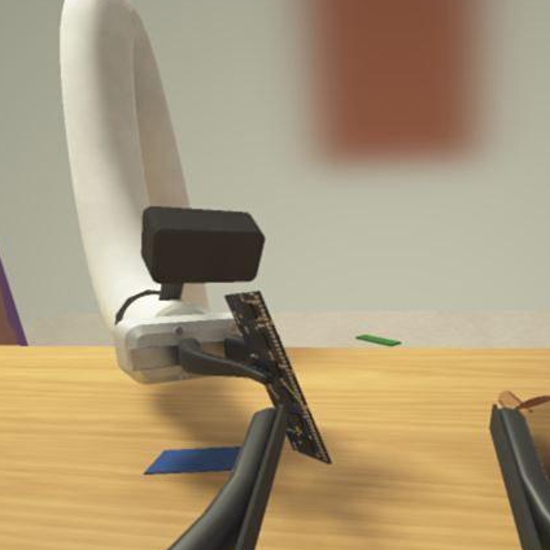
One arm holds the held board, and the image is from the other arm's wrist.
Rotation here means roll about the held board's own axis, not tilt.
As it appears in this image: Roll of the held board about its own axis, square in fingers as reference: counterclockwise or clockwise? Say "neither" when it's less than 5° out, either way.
counterclockwise
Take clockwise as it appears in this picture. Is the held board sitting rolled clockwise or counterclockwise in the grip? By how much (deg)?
19° counterclockwise
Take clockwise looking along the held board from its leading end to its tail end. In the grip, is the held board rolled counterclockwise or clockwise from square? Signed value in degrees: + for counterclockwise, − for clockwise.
+19
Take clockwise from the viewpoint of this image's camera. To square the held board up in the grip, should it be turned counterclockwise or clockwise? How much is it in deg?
19° clockwise
